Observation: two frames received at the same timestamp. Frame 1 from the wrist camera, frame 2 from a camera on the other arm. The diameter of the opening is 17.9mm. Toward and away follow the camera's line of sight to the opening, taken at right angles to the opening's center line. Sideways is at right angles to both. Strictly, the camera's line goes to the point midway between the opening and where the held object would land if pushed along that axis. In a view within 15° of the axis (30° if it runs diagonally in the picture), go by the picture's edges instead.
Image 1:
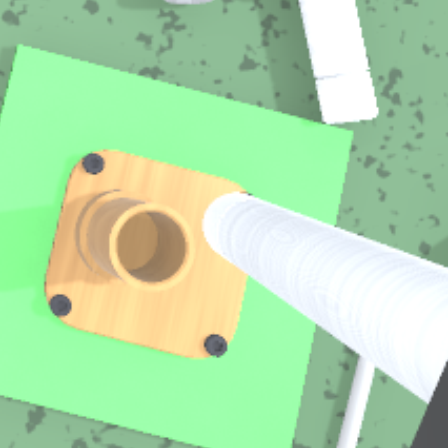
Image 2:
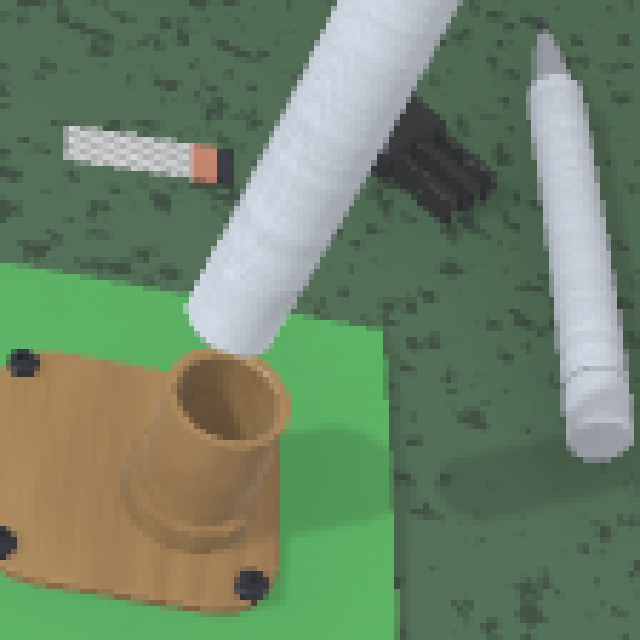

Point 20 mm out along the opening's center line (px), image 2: [260, 318]
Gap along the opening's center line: 28 mm
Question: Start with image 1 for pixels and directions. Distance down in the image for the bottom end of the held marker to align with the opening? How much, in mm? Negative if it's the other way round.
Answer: 10
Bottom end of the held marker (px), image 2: [227, 325]
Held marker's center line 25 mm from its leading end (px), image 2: [293, 205]
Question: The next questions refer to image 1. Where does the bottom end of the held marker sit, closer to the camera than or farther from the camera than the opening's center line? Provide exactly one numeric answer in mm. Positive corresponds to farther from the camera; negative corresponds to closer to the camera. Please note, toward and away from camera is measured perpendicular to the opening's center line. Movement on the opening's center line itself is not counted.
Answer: 7
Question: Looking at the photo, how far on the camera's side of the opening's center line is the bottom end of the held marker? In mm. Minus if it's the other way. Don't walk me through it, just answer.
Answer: -7
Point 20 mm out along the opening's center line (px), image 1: [180, 257]
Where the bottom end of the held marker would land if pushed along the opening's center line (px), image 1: [188, 215]
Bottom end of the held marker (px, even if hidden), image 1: [236, 225]
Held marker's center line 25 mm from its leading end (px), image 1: [271, 244]
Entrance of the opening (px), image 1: [152, 247]
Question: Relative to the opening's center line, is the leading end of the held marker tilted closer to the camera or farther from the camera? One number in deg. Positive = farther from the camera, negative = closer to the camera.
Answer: 8
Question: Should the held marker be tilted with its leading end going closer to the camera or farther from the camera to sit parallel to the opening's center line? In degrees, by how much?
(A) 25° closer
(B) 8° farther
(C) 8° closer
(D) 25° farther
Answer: C
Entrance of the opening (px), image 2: [229, 396]
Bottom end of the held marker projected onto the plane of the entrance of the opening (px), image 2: [185, 435]
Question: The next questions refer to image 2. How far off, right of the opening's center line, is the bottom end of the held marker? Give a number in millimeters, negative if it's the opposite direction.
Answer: -4
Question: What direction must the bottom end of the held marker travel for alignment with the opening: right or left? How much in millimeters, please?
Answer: 4 mm right
